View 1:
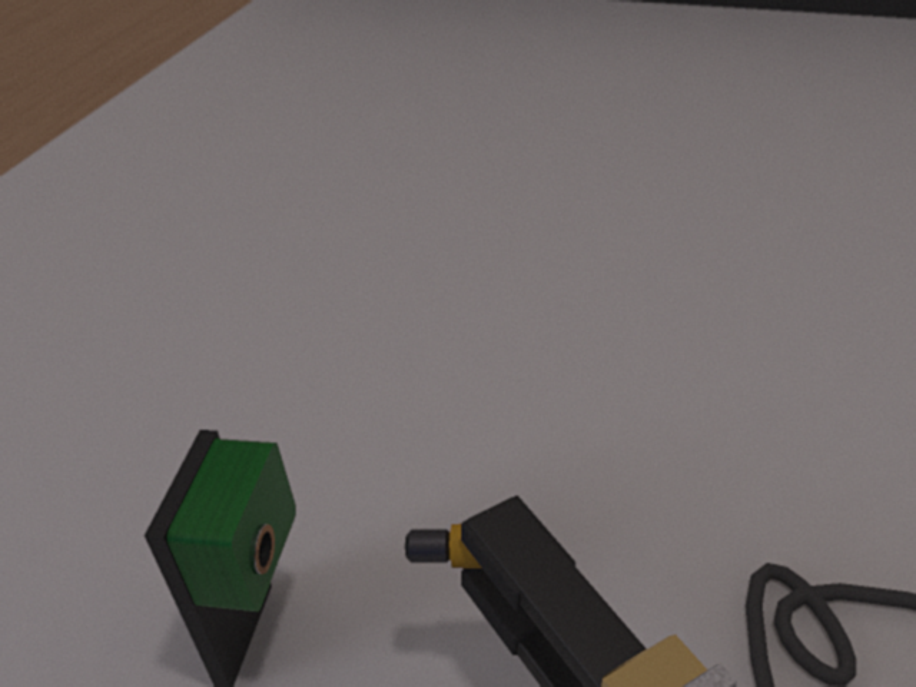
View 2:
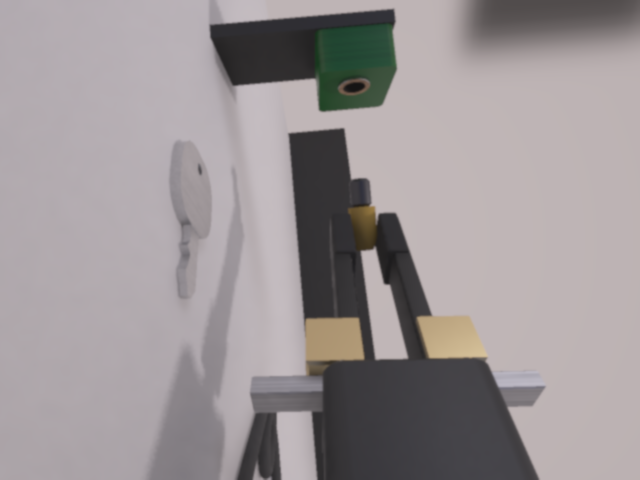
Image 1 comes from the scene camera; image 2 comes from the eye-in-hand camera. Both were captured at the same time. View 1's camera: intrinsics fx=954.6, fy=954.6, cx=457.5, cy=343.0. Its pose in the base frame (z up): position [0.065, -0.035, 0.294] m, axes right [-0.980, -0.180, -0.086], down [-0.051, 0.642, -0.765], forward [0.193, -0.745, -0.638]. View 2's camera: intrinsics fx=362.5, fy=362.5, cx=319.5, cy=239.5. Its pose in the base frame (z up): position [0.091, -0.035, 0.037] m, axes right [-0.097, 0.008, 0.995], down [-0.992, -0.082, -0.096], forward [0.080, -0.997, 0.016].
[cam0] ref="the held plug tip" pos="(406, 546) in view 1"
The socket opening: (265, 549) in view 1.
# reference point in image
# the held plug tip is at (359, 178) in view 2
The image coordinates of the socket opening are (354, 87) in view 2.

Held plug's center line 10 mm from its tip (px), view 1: (438, 545)
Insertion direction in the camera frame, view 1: [-0.98, -0.05, 0.19]
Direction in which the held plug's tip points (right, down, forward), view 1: [-1.00, 0.03, 0.09]
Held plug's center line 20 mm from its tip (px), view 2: (362, 219)
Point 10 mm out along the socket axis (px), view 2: (356, 107)
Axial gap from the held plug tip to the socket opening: 43 mm
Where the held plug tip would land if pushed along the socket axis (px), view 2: (350, 94)
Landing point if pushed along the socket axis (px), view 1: (273, 534)

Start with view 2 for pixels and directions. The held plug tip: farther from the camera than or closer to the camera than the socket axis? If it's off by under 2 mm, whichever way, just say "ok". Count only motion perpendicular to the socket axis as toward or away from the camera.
Farther

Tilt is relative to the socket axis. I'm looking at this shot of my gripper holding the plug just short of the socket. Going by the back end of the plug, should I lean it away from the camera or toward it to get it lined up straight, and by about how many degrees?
Toward the camera, 7°

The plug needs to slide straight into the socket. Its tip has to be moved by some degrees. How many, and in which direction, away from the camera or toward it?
7 degrees, away from the camera.

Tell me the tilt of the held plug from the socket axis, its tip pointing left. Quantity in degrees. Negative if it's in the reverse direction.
-1

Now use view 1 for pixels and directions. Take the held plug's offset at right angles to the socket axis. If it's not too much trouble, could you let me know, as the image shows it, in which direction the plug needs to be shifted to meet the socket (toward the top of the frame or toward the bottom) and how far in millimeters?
Toward the bottom of the frame, 5 mm
